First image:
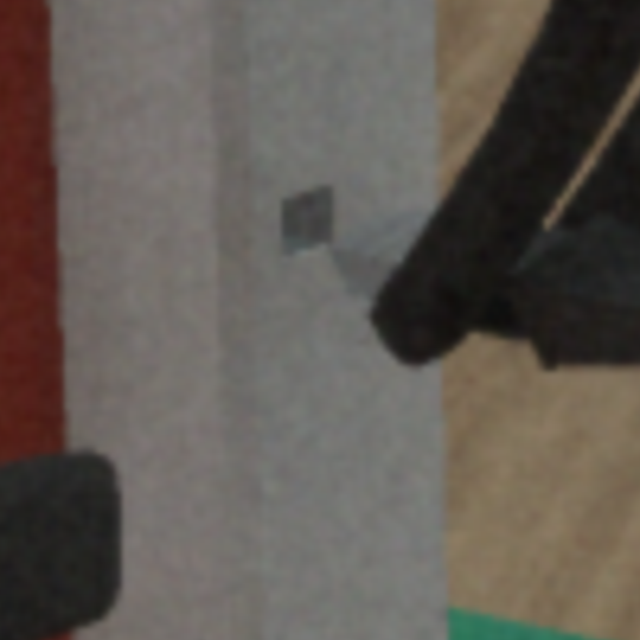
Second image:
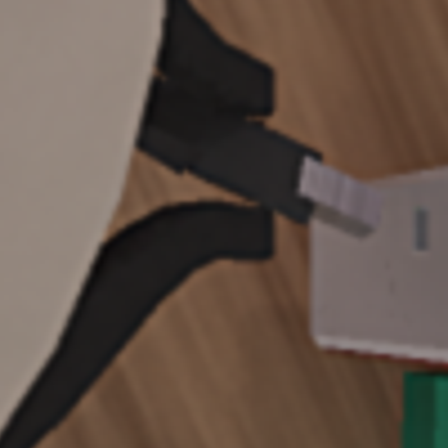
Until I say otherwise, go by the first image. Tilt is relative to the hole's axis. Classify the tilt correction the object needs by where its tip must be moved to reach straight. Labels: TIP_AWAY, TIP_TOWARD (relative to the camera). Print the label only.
TIP_TOWARD

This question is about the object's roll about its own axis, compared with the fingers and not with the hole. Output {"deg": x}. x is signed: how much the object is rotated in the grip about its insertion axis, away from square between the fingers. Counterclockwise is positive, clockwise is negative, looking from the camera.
{"deg": 22}

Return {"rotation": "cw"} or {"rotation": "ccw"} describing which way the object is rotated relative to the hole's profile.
{"rotation": "ccw"}

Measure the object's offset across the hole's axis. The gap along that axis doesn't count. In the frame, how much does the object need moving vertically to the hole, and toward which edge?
1 mm, toward the top edge

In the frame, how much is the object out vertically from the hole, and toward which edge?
1 mm, toward the bottom edge

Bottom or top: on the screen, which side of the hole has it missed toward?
bottom

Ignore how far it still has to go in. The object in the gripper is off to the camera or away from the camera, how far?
To the camera, 1 mm.

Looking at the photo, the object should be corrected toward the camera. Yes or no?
No
